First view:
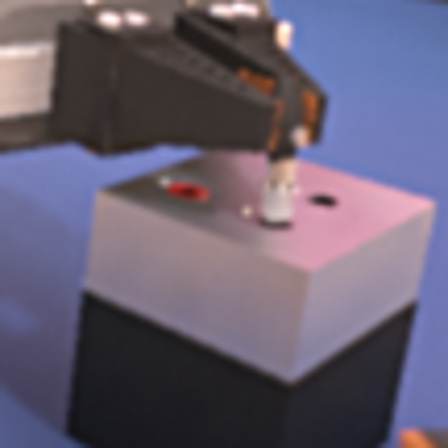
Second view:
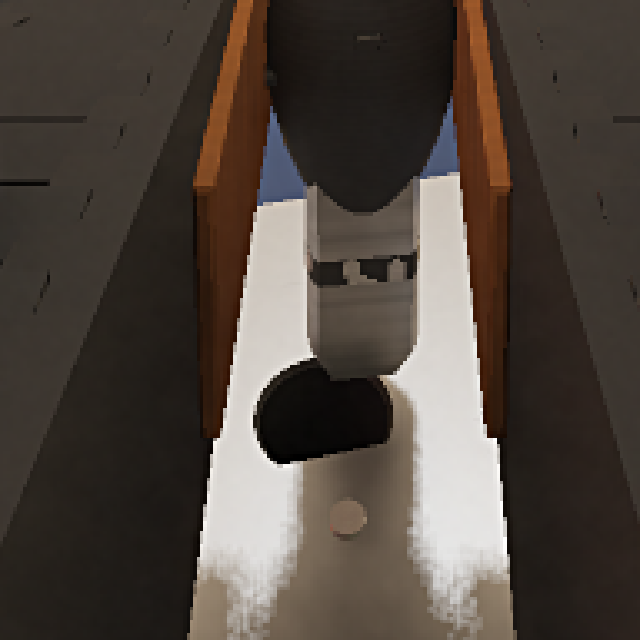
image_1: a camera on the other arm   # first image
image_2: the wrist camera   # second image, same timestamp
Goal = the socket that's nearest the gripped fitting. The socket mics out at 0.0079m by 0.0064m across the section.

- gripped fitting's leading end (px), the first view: (275, 219)
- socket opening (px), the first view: (273, 221)
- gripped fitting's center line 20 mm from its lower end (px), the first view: (282, 136)
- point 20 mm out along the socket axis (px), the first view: (287, 141)
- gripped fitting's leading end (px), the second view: (362, 358)
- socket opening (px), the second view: (323, 414)
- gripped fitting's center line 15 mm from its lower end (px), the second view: (362, 159)
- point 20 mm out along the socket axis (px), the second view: (320, 119)
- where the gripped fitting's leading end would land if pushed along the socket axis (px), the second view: (362, 383)
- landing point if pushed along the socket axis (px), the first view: (274, 226)

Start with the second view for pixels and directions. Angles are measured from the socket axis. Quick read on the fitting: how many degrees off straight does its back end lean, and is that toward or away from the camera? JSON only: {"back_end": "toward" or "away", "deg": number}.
{"back_end": "toward", "deg": 5}

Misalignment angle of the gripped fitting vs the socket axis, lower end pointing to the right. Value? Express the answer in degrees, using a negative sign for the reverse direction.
0

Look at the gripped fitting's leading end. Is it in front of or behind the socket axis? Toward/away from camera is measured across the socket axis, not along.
behind

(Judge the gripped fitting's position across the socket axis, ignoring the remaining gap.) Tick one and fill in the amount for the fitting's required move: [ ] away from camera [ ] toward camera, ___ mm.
Toward camera, 2.1 mm

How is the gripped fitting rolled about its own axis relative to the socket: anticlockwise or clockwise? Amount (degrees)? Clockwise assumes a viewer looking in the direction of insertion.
7° clockwise

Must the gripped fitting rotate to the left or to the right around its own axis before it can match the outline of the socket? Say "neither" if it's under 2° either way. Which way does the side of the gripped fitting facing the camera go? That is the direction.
right

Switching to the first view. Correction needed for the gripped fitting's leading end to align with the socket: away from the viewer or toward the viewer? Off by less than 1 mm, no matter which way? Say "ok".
away

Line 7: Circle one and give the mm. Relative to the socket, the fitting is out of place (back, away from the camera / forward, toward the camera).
Forward, toward the camera, 3.2 mm
